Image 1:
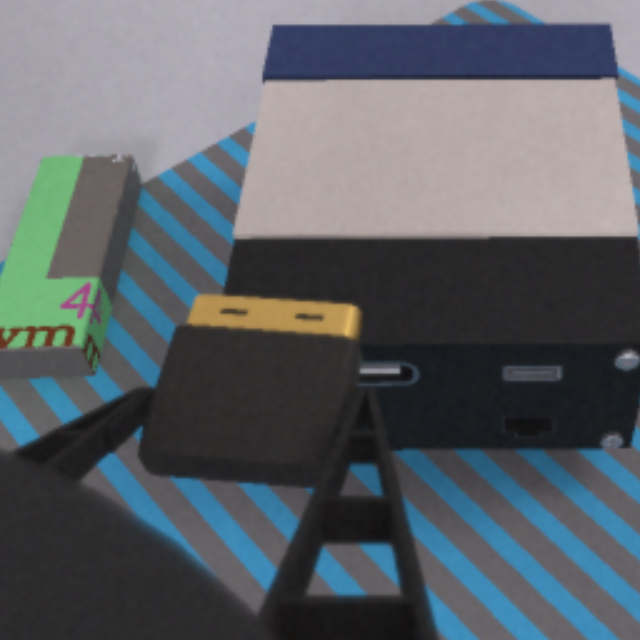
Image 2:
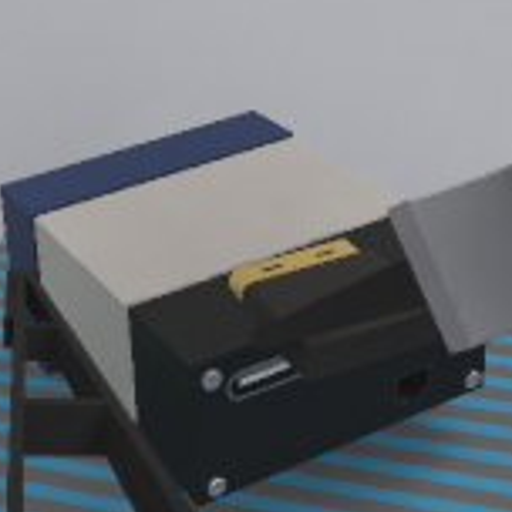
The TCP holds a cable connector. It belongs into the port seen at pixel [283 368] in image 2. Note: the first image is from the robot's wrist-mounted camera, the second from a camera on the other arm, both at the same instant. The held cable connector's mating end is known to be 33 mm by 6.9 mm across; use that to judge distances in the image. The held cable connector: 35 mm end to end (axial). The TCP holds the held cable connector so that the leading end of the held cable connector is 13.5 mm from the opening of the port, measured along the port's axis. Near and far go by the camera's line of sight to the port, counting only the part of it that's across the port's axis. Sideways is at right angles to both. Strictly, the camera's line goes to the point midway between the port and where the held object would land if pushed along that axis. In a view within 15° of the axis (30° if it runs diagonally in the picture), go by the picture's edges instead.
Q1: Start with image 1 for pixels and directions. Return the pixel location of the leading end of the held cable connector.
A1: (278, 308)
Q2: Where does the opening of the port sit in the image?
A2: (343, 374)
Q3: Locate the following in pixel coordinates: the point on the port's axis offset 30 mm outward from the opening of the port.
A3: (331, 489)
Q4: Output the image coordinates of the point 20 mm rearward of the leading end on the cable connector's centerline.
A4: (255, 397)
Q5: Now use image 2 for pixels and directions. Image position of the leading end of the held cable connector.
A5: (289, 264)
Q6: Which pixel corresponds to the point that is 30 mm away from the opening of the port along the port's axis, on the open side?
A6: (356, 430)
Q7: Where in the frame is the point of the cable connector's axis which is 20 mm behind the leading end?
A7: (335, 308)
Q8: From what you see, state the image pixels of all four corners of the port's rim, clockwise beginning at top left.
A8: (230, 377), (334, 337), (334, 359), (231, 400)
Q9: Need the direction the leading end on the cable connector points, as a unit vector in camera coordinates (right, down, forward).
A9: [-0.33, -0.39, 0.86]
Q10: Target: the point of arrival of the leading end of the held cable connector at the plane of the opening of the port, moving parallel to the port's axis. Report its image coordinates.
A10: (257, 241)
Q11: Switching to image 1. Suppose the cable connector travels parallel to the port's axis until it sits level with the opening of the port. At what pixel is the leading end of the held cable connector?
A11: (287, 256)
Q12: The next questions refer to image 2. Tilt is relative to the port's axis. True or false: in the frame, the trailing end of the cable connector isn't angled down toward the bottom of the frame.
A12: False
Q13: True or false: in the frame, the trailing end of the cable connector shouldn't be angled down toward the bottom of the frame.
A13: True
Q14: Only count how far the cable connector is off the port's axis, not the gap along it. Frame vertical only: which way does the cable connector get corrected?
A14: Toward the bottom
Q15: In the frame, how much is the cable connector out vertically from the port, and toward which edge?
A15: 21.8 mm, toward the top edge
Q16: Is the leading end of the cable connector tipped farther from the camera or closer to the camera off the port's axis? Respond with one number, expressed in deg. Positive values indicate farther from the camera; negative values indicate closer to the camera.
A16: 1
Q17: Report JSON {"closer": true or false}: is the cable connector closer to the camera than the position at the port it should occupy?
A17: {"closer": true}
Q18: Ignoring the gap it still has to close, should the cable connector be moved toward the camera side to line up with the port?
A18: No
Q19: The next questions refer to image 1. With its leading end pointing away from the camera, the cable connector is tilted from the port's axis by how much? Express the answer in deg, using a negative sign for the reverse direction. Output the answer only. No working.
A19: -4
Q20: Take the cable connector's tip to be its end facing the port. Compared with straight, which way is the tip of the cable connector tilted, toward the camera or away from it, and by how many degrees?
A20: Toward the camera, 4°
